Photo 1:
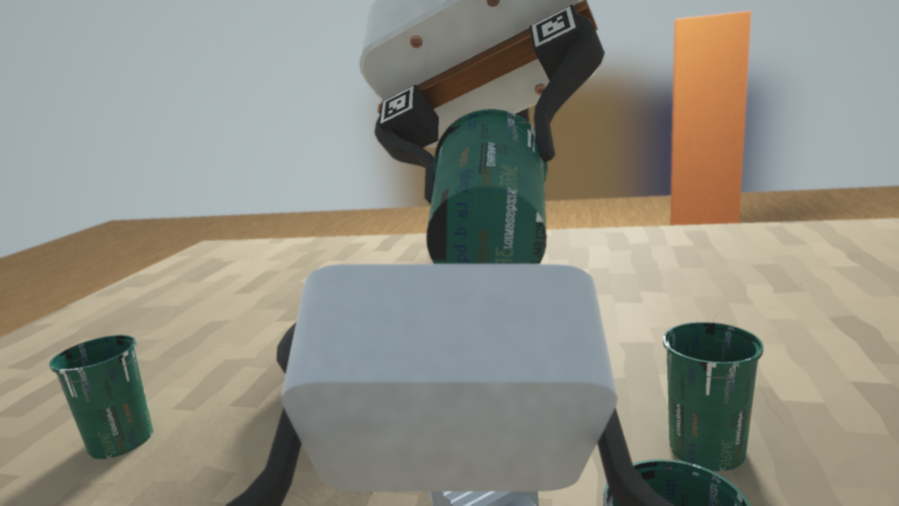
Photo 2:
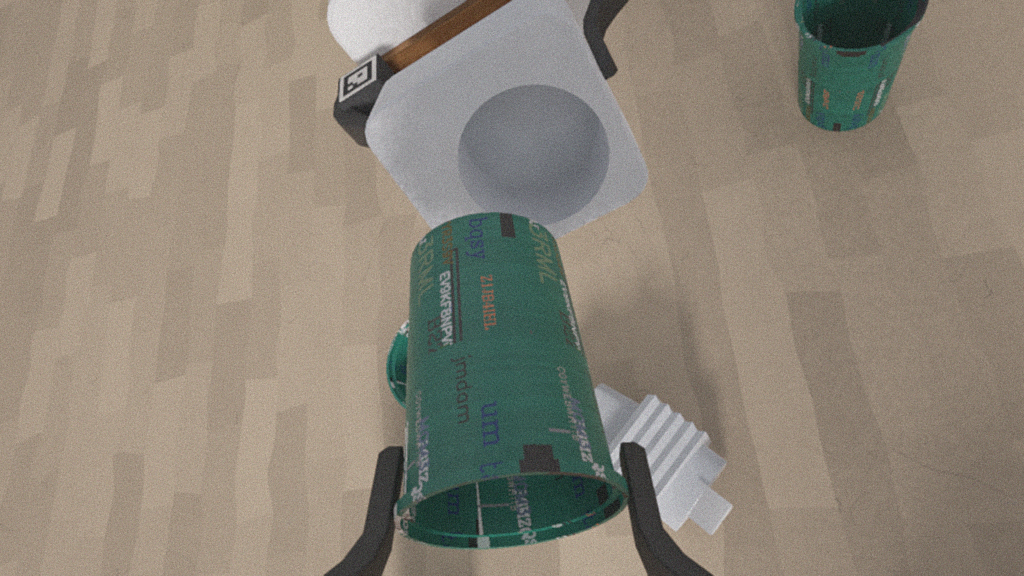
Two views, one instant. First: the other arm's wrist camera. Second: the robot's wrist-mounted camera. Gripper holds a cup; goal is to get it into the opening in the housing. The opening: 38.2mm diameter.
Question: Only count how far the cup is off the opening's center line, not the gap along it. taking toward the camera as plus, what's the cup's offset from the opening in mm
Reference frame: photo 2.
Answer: -9 mm

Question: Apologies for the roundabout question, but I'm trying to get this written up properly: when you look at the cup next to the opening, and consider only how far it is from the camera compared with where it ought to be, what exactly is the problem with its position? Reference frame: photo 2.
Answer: It's too far from the camera

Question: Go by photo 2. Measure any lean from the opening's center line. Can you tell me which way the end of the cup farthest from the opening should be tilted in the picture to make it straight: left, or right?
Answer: Left

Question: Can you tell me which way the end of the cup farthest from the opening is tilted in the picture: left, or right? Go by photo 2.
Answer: Right

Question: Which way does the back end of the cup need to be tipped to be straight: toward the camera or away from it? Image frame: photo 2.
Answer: The back end needs to be tipped toward the camera.

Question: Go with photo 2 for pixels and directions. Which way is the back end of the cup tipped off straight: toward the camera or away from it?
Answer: The back end is tipped away from the camera.

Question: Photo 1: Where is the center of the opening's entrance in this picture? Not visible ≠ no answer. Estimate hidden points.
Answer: (428, 345)

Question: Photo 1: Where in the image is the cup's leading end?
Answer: (485, 241)

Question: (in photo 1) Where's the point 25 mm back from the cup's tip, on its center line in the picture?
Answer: (488, 201)

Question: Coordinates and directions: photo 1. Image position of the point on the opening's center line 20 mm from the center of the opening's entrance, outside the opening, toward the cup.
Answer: (430, 276)

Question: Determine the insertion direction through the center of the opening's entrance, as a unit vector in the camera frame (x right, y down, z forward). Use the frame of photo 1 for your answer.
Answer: [0.00, 0.77, -0.64]

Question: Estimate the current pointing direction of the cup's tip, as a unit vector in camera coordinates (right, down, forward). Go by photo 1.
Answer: [-0.08, 0.51, -0.86]

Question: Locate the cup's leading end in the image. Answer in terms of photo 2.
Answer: (485, 263)

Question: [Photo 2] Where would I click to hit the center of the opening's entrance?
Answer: (533, 160)

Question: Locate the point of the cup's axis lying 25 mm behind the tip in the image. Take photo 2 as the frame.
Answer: (496, 363)

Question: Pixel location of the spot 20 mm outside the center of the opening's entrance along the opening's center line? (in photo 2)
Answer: (537, 196)

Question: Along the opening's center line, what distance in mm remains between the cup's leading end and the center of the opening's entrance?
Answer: 33 mm

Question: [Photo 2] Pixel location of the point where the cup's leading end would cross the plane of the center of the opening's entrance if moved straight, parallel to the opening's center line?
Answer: (488, 193)

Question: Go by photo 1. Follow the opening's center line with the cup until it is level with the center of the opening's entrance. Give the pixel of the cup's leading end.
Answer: (491, 350)

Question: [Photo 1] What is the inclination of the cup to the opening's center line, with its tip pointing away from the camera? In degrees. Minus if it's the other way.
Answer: -19

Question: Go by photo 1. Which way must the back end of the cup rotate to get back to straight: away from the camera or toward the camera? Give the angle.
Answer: Toward the camera, 19°
